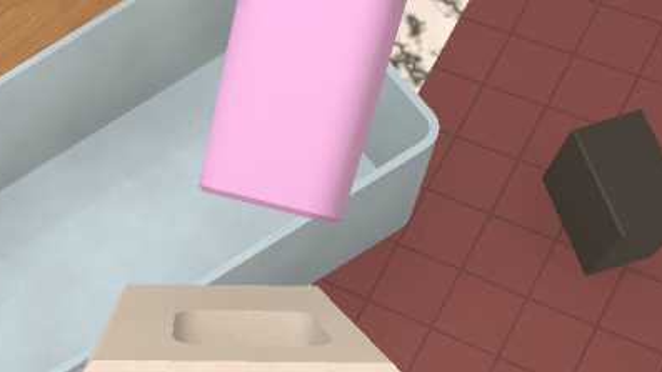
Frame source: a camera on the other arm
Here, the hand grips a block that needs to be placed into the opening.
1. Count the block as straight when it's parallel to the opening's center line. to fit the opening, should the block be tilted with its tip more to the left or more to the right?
right
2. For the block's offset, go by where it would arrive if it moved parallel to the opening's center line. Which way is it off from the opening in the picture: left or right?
Right
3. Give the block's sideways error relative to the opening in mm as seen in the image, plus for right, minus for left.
+2.2 mm
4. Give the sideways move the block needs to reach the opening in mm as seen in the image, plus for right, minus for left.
-2.2 mm
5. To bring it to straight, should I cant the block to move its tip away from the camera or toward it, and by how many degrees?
Tip away from the camera, 3°
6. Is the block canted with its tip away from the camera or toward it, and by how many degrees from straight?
Tip toward the camera, 3°
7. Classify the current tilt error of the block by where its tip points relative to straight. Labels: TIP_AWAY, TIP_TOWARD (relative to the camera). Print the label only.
TIP_TOWARD
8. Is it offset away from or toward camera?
Away
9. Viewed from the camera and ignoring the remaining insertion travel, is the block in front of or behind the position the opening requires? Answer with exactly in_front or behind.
behind
